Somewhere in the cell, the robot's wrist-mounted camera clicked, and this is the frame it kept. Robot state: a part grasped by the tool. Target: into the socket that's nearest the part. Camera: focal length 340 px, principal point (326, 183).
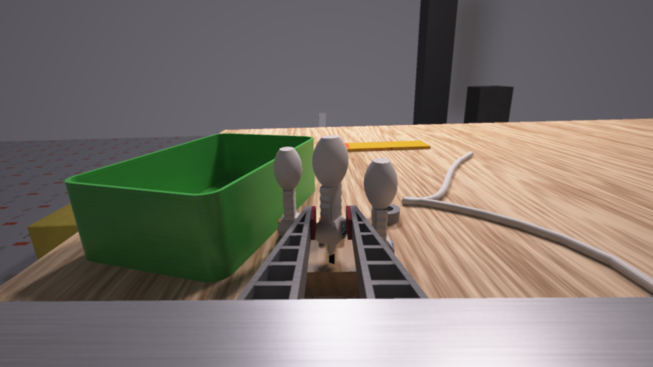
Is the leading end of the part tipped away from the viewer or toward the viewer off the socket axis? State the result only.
Toward
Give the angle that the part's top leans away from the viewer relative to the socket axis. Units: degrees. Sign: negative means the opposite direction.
3
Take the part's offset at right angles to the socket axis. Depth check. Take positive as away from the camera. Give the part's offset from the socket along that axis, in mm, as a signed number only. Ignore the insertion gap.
-4
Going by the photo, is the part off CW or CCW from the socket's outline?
It's off 25° CW.
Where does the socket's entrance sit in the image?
(331, 258)
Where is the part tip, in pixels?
(331, 253)
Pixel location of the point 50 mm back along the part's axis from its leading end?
(330, 164)
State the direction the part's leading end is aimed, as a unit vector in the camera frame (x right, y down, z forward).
[0.01, 0.96, 0.27]
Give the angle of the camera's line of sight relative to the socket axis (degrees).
59 degrees
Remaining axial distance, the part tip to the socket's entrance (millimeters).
6 mm
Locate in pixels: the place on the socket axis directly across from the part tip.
(331, 249)
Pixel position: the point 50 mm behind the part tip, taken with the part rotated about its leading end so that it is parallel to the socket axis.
(330, 165)
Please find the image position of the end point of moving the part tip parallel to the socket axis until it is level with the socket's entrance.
(331, 262)
